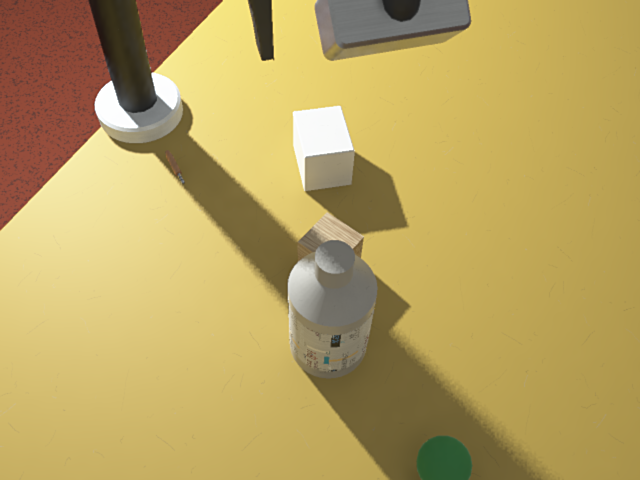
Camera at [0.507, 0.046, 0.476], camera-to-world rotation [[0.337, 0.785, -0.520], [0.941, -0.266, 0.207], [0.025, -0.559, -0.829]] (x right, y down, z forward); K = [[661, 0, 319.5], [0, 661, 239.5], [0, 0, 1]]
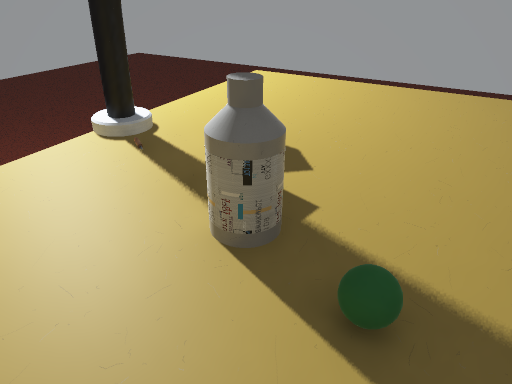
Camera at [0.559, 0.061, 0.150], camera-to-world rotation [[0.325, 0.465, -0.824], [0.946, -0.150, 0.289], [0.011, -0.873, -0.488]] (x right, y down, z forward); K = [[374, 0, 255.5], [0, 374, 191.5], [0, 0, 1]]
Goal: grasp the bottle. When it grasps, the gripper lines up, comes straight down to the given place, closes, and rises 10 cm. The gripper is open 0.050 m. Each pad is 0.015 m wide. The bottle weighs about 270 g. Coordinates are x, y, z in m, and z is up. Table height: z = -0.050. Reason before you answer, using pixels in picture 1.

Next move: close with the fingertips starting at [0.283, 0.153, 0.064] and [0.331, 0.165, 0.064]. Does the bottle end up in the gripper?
Open fingertips: [341, 275] and [381, 328]
Their height above the table: 0.114 m
Way in: a finger hits the bottle at [351, 253].
Answer: No.
